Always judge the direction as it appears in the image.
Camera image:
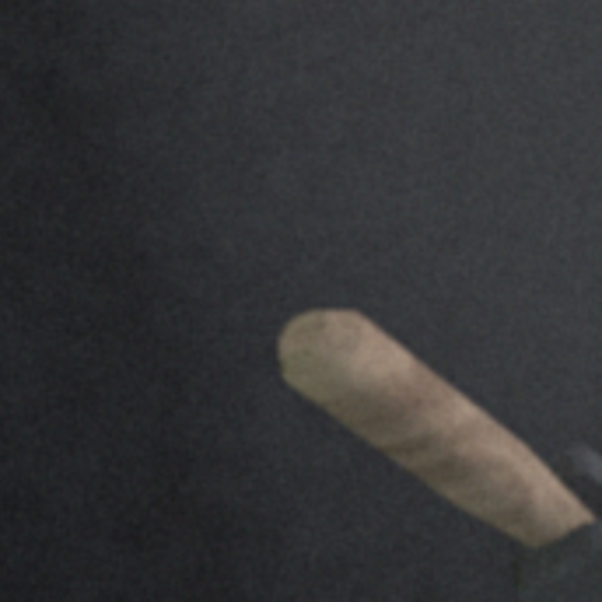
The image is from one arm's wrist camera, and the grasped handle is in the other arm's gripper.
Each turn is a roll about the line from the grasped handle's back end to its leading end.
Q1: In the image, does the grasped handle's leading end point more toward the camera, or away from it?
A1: Toward

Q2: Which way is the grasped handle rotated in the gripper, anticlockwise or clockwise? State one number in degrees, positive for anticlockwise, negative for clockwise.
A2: -19

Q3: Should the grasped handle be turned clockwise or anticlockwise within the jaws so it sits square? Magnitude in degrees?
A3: Anticlockwise, 19°
